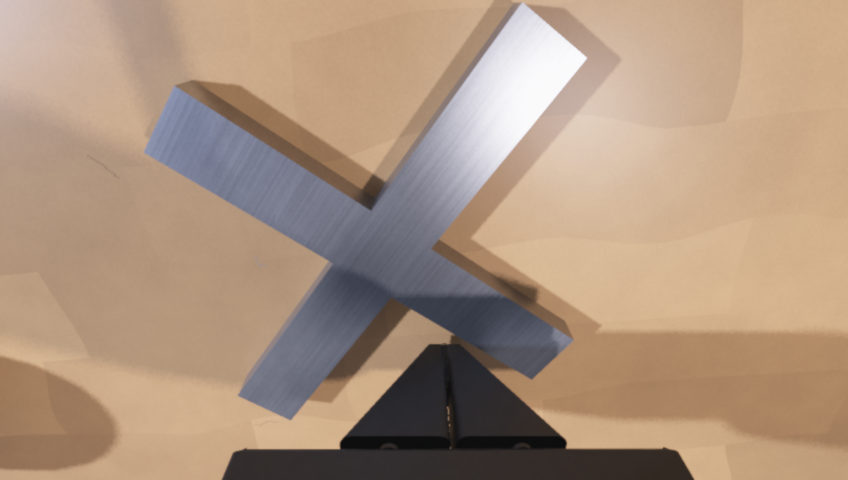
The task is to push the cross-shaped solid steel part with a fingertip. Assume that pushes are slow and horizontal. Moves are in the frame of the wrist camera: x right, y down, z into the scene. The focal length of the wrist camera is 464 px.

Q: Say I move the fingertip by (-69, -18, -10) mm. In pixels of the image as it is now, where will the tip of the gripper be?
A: (249, 311)

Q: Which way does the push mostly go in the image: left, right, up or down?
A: left

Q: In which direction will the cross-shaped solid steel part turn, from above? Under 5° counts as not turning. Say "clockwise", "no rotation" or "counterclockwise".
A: clockwise

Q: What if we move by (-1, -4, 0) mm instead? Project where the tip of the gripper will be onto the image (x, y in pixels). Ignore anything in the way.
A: (440, 343)
